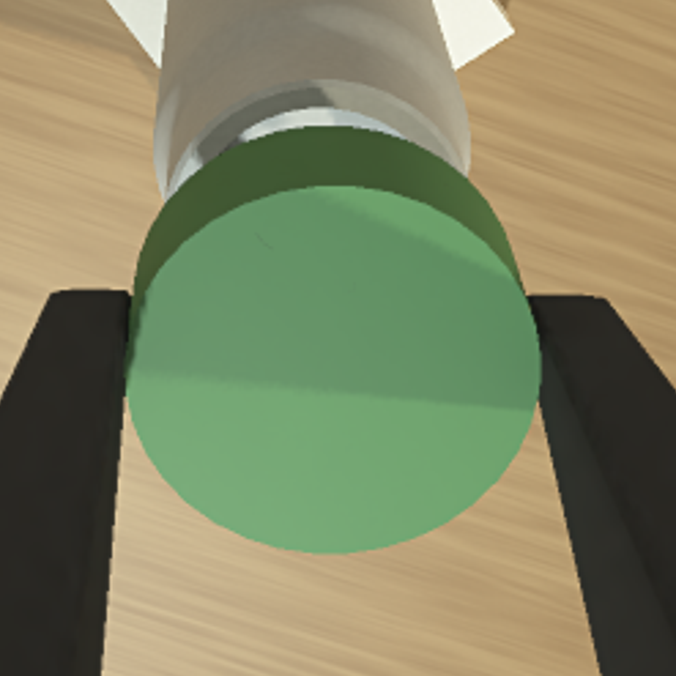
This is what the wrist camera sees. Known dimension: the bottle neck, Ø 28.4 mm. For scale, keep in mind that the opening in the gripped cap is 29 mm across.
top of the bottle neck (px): [319, 226]
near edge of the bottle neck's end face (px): [305, 88]
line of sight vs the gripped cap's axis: 30°
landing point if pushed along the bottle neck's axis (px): [318, 226]
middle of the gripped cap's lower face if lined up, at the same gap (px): [326, 300]
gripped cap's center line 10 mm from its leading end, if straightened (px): [331, 366]
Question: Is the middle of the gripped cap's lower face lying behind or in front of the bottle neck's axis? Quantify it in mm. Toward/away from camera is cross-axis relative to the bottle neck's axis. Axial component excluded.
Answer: 0.0 mm
